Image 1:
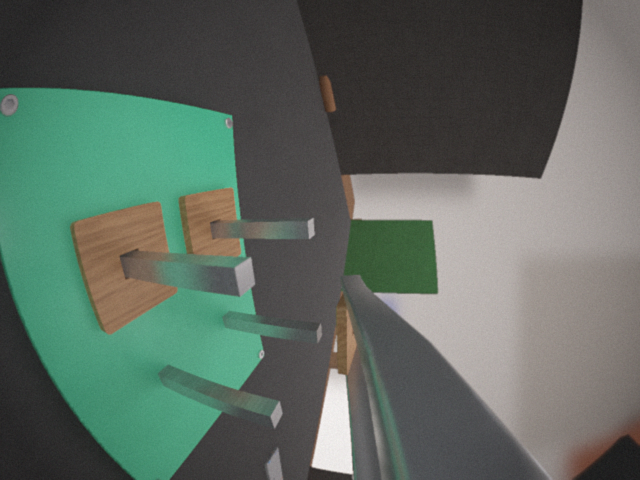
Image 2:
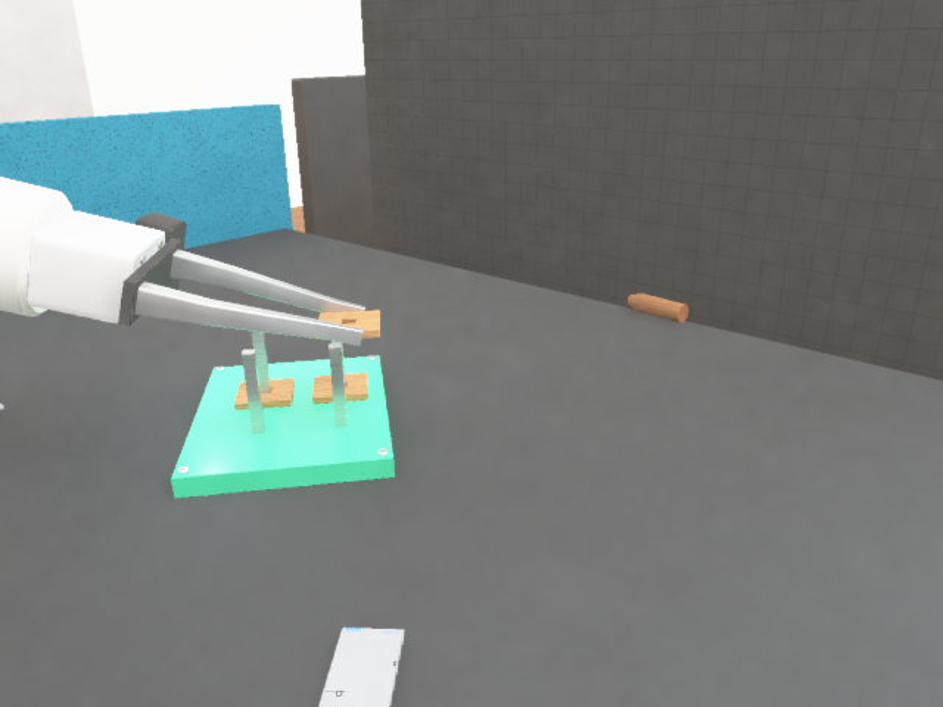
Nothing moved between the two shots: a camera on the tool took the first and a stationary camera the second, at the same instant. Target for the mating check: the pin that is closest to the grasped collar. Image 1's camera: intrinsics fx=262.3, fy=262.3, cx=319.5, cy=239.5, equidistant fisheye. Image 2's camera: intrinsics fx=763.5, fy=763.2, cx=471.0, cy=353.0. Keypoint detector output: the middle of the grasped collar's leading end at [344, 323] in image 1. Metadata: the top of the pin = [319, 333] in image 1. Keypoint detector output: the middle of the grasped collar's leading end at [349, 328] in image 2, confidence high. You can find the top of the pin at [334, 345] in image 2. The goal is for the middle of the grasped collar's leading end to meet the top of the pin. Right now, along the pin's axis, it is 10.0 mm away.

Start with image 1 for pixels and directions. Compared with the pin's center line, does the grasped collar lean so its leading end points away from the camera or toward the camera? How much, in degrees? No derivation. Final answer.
0°
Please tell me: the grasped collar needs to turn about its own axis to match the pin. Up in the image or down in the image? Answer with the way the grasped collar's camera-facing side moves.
down
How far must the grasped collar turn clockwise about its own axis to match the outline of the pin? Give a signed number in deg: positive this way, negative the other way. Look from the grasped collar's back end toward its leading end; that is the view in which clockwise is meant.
-3
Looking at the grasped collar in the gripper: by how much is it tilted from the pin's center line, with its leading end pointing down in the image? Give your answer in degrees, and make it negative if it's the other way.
0
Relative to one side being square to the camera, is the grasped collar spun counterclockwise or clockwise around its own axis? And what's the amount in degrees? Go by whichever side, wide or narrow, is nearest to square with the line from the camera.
counterclockwise, 31°
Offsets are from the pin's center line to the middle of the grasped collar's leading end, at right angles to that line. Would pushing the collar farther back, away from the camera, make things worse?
Yes
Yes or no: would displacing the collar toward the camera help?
Yes
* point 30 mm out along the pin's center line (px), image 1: [385, 338]
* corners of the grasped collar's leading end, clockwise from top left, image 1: [350, 276], [351, 335], [337, 375], [335, 307]
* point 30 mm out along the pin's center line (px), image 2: [330, 296]
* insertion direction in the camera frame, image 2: [0.01, 0.93, 0.37]
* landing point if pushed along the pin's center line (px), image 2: [350, 344]
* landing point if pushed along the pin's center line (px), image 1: [324, 322]
